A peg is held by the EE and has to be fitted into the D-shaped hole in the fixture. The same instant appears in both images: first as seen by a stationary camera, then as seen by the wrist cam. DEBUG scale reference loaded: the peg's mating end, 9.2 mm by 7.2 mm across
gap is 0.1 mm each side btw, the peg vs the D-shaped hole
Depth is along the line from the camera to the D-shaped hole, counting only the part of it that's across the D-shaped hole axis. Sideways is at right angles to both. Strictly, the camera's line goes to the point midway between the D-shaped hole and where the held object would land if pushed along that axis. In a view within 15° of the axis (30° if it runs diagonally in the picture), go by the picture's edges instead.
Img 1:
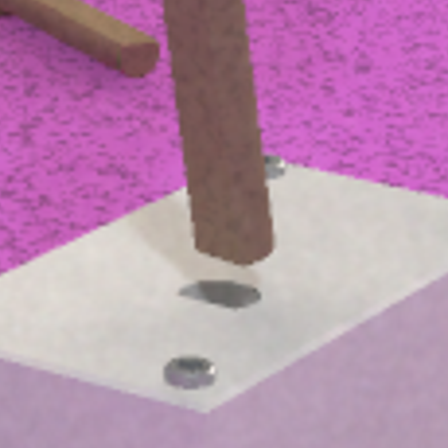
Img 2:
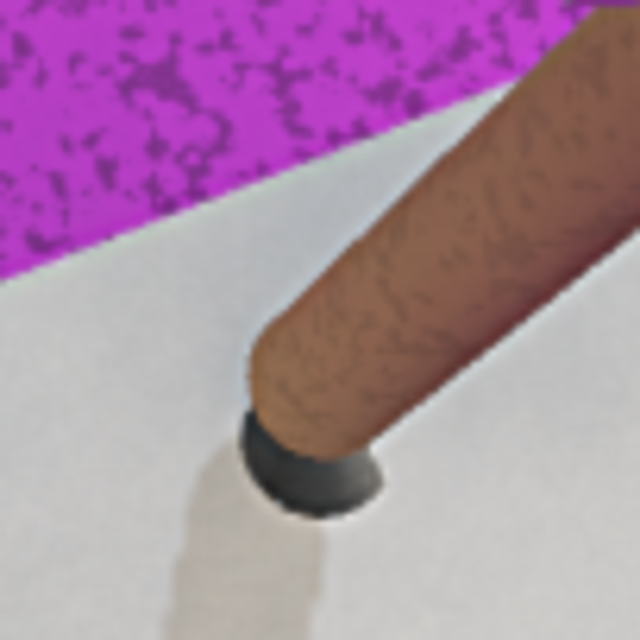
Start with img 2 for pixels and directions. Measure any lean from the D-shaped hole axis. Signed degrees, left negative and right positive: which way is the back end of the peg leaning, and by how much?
+8°
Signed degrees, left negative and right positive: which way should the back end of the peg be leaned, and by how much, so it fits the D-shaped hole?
-8°
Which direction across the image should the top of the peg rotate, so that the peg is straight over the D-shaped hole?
Left
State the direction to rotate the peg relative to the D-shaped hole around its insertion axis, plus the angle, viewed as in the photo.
counterclockwise, 15°
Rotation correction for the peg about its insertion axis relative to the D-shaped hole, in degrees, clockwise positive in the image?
-15
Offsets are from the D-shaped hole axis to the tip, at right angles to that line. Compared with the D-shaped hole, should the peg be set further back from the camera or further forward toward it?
Further forward
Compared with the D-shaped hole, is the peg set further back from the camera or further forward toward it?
Further back
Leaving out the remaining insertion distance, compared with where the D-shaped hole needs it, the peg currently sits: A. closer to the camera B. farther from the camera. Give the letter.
B
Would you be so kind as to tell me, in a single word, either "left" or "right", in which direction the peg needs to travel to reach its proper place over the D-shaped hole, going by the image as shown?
right
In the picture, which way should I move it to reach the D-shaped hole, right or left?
right
